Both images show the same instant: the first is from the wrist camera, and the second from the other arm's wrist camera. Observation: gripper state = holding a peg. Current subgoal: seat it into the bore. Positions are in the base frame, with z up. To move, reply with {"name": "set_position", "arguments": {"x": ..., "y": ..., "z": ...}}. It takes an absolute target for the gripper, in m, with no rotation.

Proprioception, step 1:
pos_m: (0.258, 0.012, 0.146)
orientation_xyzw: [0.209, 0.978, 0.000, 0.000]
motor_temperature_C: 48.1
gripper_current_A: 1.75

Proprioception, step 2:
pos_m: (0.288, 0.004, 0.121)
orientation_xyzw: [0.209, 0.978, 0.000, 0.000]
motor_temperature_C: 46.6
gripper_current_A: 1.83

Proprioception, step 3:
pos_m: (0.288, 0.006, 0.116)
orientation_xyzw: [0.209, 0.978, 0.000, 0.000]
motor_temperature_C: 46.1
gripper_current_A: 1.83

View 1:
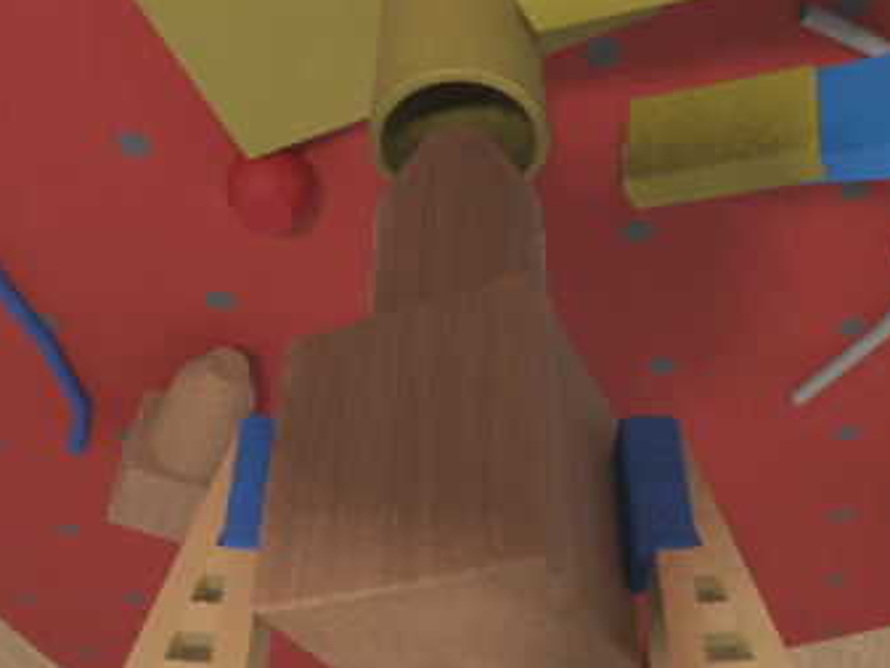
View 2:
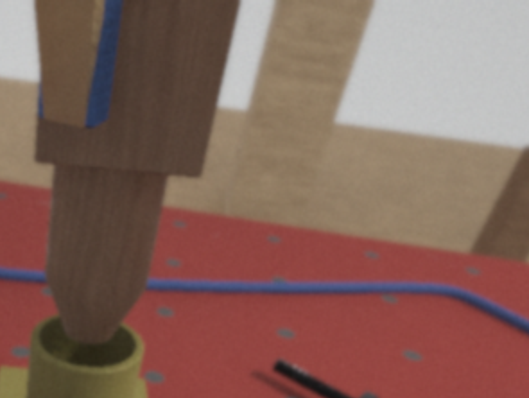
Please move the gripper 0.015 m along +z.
{"name": "set_position", "arguments": {"x": 0.288, "y": 0.006, "z": 0.131}}
